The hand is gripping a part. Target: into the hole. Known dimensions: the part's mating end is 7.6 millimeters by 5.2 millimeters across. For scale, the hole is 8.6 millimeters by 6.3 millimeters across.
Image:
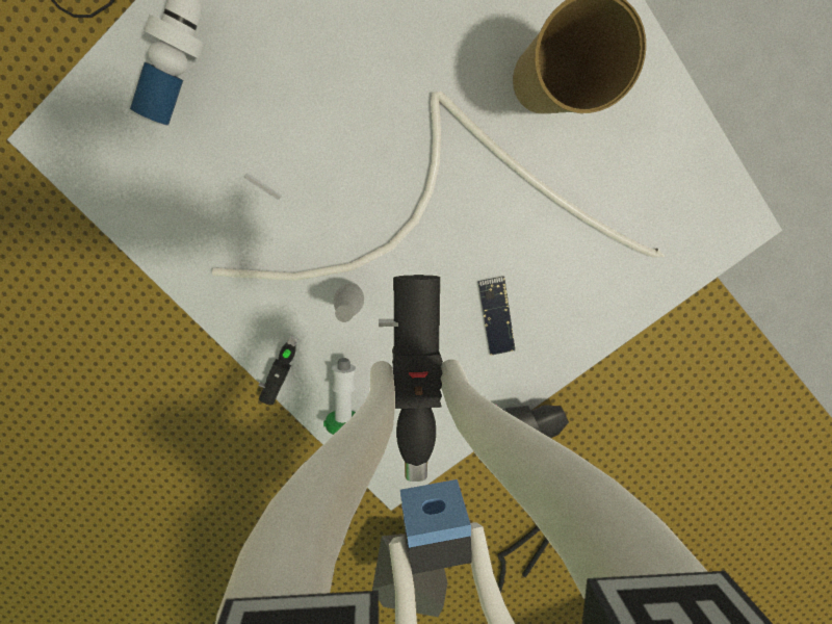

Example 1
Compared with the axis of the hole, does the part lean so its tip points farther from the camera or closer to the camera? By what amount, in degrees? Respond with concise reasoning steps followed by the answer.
If it were straight, the part would be seen about 41° from end-on
It's seen about 56° from end-on
Its tail end leans 56 - 41 = 15° farther from the camera, so its tip points closer to the camera
=> Closer, 15 degrees

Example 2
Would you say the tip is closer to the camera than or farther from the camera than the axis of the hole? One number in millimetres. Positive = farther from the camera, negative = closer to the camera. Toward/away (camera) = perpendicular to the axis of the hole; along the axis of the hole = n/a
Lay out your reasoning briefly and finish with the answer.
Tip at (416, 476), hole at (433, 506)
Gap along the axis ≈ 25.7 mm
Pushed straight in, it lands at (421, 527)
Its miss has a component of 19.6 px closer to the camera
Scale that way ≈ 2.42 px/mm
Offset = 19.6 / 2.42 = 8.1 mm
=> -8.1

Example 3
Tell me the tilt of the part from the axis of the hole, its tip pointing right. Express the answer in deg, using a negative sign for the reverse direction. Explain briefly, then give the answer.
Tip at (416, 476)
50 mm back along its center line: (416, 332)
If it were straight, that would be at (403, 352)
The difference has a component of 14.2 px right
At about 3.43 px/mm, that's 14.2 / 3.43 = 4.1 mm
Its tail end leans asin(4.1 / 50) = 5° that way, so its tip points left
=> -5

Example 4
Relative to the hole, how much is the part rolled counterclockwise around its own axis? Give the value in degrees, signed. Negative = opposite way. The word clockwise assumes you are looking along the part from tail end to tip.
-4
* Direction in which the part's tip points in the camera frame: [0.00, 0.97, 0.24]
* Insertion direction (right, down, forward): [0.08, 0.87, 0.48]
